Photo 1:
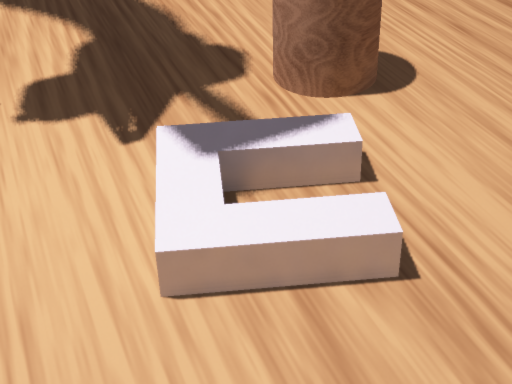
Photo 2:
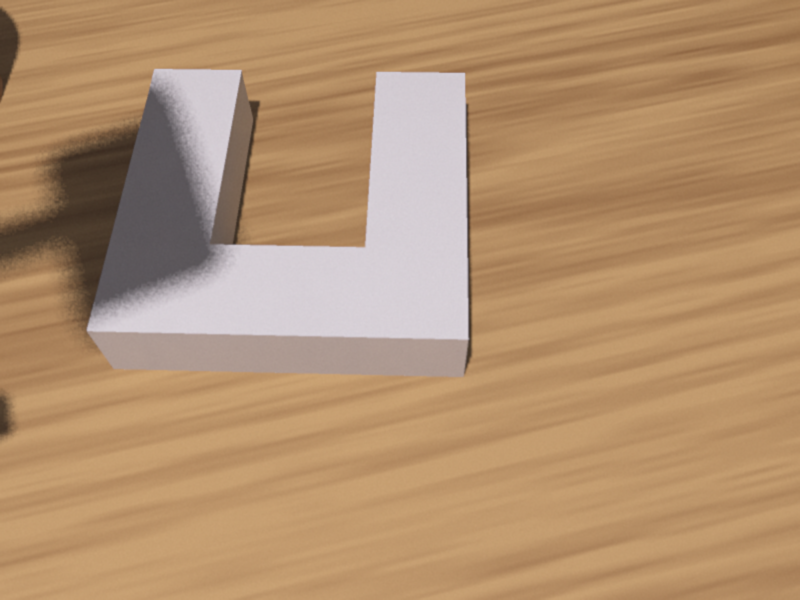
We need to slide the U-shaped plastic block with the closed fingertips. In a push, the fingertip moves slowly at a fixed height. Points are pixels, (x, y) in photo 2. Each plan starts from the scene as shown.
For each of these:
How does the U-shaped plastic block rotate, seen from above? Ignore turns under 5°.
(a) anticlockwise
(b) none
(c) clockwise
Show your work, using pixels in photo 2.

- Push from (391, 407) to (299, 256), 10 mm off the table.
Center of mass: (296, 229)
Looking along the push, its line passes 3 mm left of the center of mass.
That leaves almost no lever to turn it.
Answer: b

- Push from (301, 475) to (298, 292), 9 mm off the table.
Center of mass: (296, 229)
The line of the push goes through the center of mass.
That leaves almost no lever to turn it.
Answer: b
